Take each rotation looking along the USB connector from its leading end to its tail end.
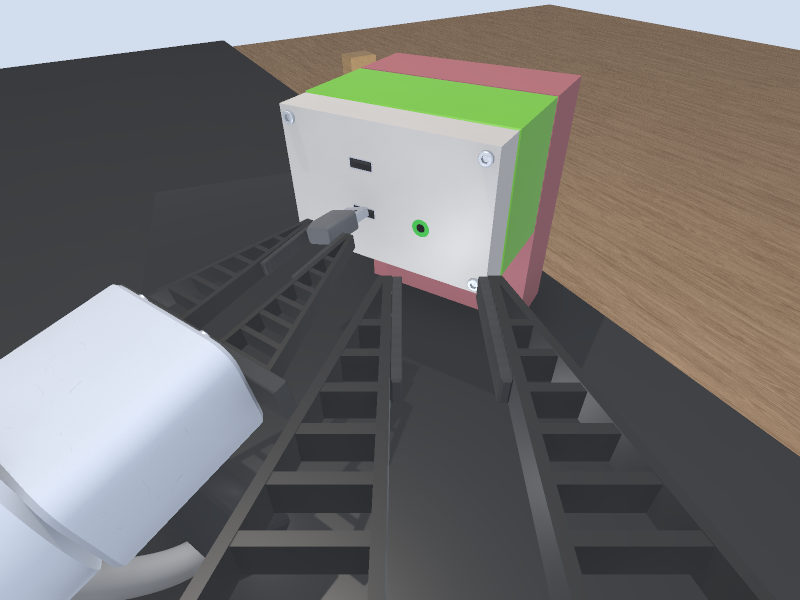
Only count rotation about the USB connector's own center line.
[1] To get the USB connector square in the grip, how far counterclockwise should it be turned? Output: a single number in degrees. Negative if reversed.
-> 15
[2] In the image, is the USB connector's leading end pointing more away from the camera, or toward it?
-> away
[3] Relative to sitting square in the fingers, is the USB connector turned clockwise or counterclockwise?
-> clockwise
